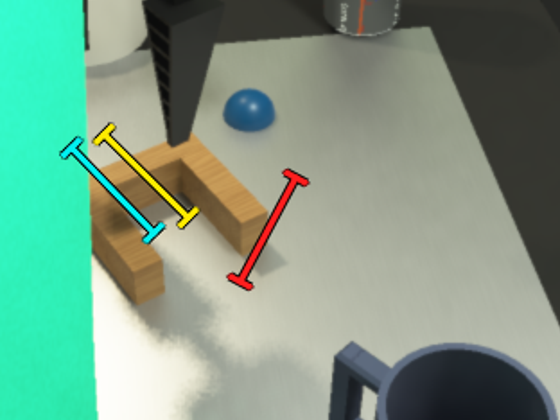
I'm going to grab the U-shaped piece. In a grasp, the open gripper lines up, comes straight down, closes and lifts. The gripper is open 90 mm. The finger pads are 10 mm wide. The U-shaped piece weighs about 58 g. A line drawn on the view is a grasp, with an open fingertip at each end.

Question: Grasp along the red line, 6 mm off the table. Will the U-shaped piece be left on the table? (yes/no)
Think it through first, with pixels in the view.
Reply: Open fingertips: [240, 281] and [295, 177]
Way in: clear.
The fingers overlap it by 20 mm from their tips.
They meet a corner or a slope.
That's too steep for friction to hold.
Answer: yes
